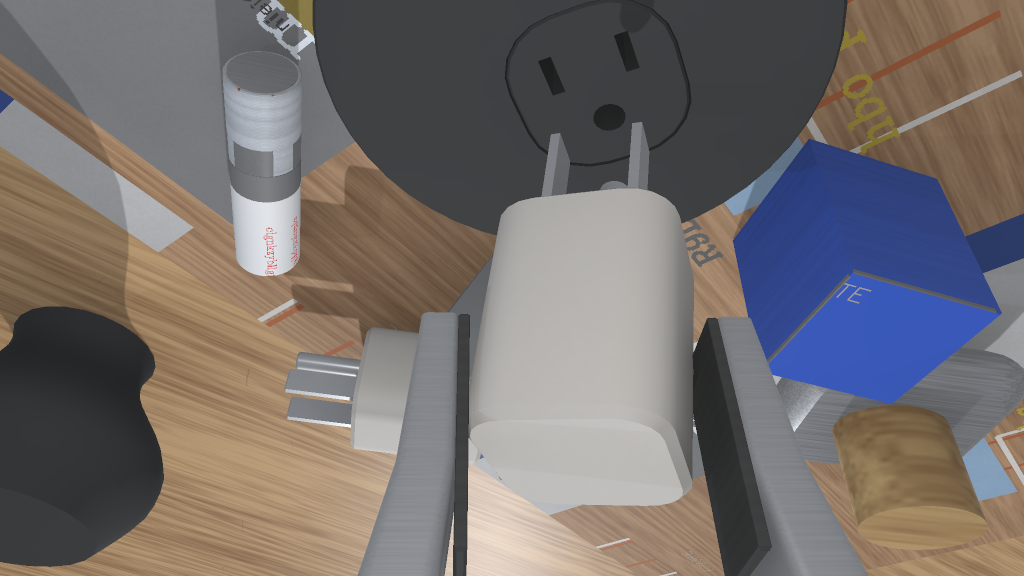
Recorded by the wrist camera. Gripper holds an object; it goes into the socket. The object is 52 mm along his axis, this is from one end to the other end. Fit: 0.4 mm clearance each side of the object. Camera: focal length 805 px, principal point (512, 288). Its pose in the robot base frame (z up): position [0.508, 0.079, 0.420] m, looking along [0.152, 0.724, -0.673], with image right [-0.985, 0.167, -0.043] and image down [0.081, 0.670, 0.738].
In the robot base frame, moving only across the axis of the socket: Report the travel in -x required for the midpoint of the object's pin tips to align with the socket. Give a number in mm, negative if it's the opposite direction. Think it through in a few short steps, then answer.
Move right ≈ -0.7 mm, along [-1.00, 0.04, 0.00]
Move away from the camera ≈ -5.9 mm, along [0.04, 1.00, 0.00]
x: -0.7 × -1.0 + -5.9 × 0.04 = 0.5 mm
Final answer: -0.5
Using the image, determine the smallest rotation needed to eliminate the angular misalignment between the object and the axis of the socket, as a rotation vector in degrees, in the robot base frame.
[7, -6, 0]
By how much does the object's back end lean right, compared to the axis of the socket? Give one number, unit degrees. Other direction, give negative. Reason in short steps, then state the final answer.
Tip at (607, 164)
50 mm back along its center line: (580, 454)
If it were straight, that would be at (622, 432)
The difference has a component of 44.2 px left
At about 8.25 px/mm, that's 44.2 / 8.25 = 5.4 mm
Its back end leans asin(5.4 / 50) = 6° that way, so its tip points right
Final answer: -6
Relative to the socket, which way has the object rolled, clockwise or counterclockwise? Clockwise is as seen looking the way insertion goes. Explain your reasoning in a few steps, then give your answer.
Across its tip, its midline runs from (564, 169) to (651, 158)
Matched to the socket, that would run from (565, 172) to (650, 155)
So it's rolled about 5° clockwise
Final answer: clockwise
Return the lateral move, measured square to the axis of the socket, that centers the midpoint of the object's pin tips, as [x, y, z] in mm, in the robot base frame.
[0.5, -5.9, 0.0]
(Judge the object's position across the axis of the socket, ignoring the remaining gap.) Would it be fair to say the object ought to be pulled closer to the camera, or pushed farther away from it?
pulled
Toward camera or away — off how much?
5.9 mm away from the camera.
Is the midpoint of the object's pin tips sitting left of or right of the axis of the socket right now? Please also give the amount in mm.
right, 0.7 mm
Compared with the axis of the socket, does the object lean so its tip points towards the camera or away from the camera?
towards
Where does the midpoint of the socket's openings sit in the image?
(598, 89)
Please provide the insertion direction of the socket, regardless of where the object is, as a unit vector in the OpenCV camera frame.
[0.04, -0.74, 0.67]
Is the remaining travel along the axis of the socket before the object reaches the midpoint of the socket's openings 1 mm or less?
no
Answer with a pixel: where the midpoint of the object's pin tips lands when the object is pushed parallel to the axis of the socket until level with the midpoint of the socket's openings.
(604, 118)
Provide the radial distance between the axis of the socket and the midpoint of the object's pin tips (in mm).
5.9 mm
